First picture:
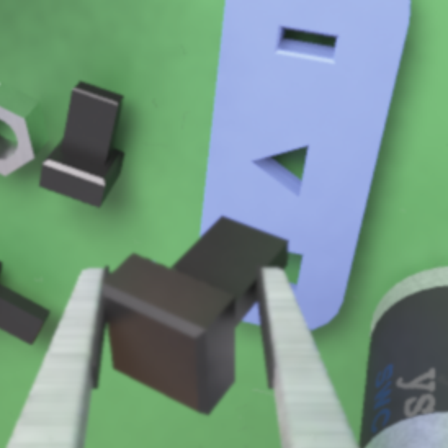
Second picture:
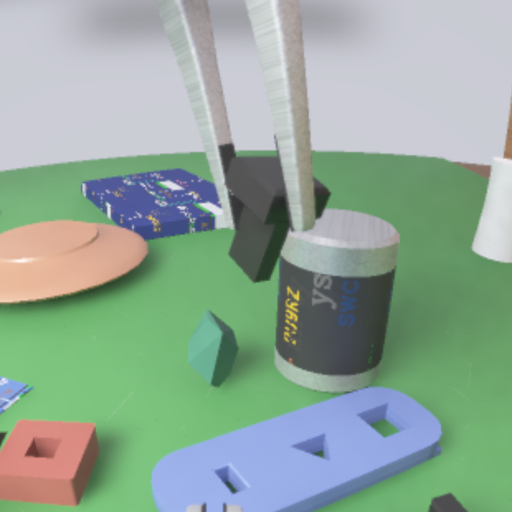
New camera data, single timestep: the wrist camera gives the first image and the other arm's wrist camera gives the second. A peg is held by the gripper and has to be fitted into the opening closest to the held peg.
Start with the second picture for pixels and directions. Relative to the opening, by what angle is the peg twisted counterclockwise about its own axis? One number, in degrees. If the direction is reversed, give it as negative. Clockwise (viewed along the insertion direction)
+4.9
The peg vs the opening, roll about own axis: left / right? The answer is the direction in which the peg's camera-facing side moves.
Right
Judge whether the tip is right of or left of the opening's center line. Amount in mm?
Right, 3.5 mm
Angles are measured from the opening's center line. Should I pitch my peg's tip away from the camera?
No.
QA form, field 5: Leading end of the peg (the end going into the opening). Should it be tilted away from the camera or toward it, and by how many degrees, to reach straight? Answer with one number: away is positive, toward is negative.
-13.4°
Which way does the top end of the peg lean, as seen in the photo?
Right
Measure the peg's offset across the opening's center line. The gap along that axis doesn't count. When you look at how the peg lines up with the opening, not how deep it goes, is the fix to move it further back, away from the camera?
No
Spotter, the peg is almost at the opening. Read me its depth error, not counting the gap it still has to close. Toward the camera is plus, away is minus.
-3.7 mm
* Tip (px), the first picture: (255, 238)
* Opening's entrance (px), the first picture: (307, 44)
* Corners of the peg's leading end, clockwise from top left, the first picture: (223, 213), (290, 238), (289, 263), (223, 237)
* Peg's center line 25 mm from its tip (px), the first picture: (163, 341)
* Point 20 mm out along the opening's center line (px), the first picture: (293, 84)
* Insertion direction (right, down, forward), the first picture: [0.25, -0.52, 0.82]
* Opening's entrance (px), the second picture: (231, 477)
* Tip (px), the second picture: (248, 268)
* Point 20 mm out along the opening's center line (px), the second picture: (231, 424)
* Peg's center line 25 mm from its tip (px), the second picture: (279, 181)
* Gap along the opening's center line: 65.2 mm
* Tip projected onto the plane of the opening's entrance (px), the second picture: (242, 470)
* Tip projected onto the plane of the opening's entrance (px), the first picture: (309, 66)
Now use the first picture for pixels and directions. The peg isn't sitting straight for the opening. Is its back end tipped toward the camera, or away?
Away
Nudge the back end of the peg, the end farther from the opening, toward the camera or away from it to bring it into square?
Toward the camera
